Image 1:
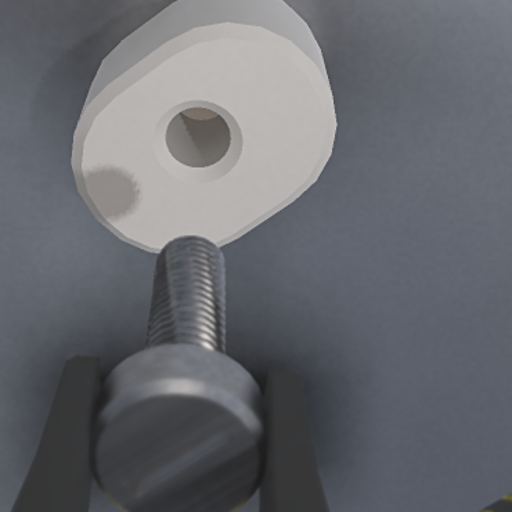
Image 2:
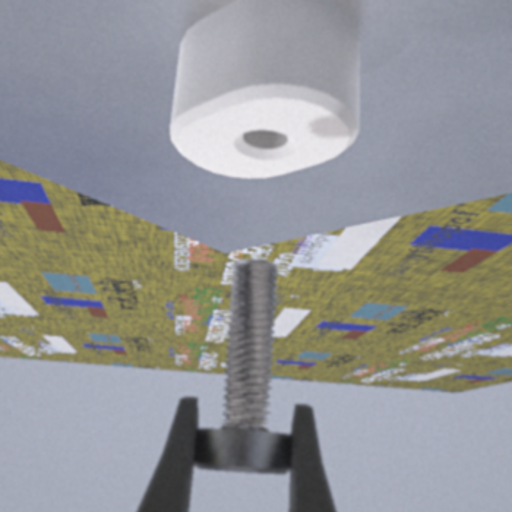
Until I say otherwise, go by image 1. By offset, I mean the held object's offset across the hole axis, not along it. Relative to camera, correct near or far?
Near
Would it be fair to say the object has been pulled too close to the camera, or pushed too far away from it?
pushed
